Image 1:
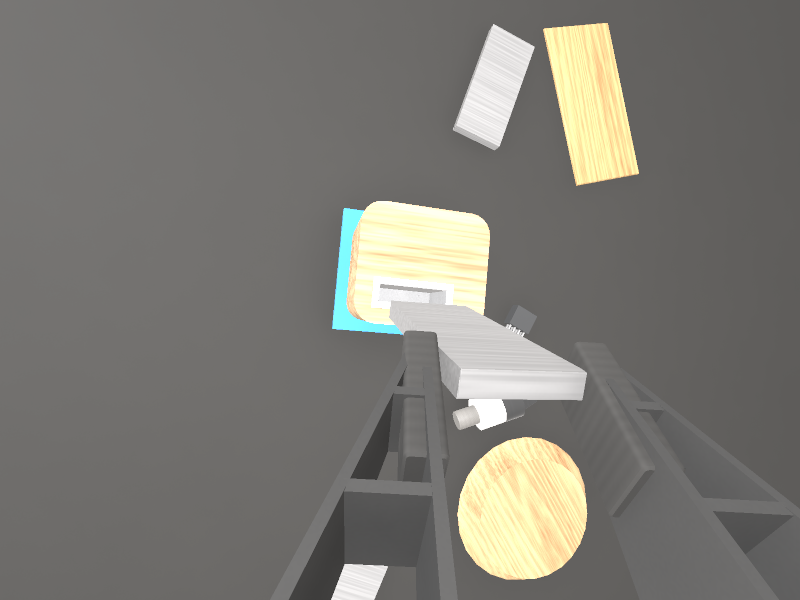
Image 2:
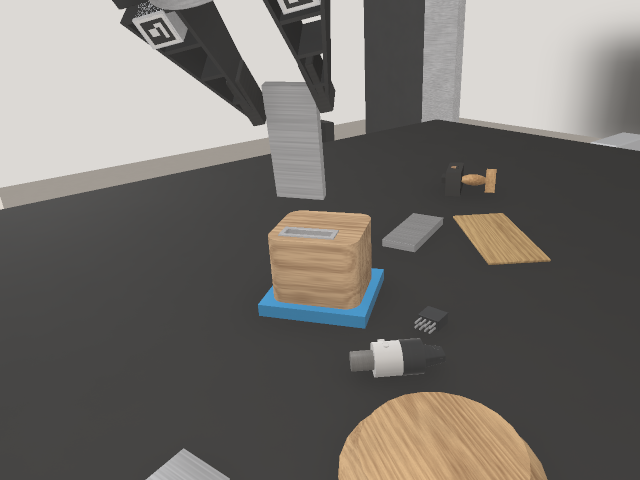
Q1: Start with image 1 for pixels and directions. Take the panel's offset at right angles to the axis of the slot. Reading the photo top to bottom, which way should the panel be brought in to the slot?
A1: Toward the top

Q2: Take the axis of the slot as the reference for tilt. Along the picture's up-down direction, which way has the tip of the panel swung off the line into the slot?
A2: Upward

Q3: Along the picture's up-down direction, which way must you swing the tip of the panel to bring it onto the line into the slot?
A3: Downward

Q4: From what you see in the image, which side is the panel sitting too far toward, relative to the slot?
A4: The left

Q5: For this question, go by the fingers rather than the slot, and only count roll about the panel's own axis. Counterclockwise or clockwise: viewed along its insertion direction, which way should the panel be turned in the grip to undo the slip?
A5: It should be turned counterclockwise in the grip.

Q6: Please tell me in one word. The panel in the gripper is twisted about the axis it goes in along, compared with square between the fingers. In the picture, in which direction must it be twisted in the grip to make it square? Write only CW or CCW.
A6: CCW

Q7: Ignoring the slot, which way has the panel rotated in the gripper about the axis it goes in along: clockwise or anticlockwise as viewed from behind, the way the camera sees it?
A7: clockwise
